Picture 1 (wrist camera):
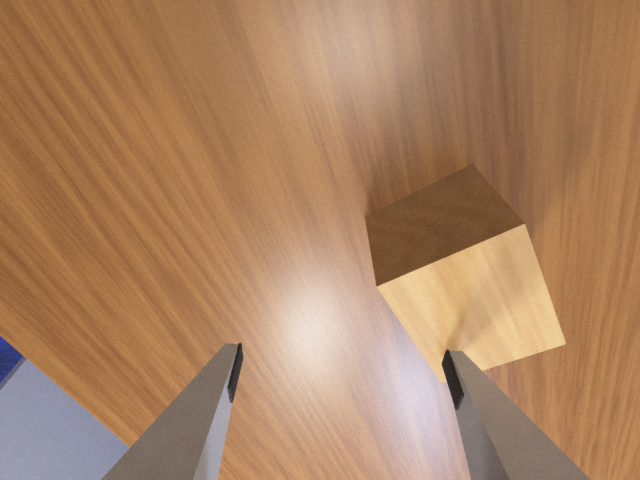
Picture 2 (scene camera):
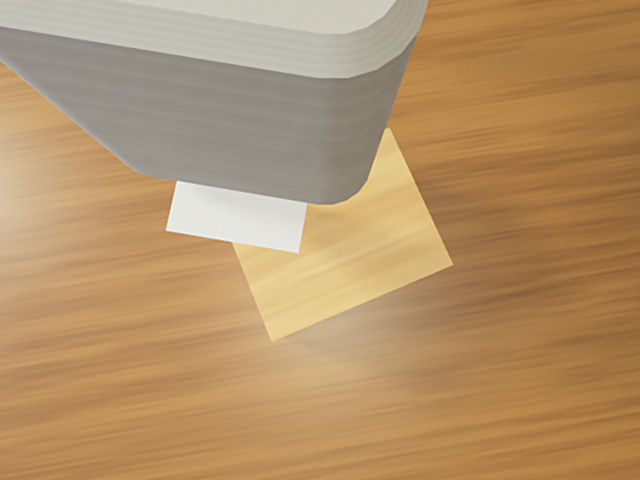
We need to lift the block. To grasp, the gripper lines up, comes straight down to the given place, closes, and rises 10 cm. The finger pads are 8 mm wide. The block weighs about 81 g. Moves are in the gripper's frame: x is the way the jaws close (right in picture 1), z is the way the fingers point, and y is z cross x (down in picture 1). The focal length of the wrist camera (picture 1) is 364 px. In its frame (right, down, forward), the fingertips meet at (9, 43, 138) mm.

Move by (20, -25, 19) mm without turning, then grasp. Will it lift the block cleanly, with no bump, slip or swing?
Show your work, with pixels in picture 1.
Open fingertips: (299, 267) and (497, 274)
Their height above the table: 29 mm
Way in: a finger hits the block at (520, 296).
Answer: No.

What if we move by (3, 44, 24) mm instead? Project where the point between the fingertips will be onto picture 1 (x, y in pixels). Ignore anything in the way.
(342, 373)

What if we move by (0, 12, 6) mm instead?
(340, 359)
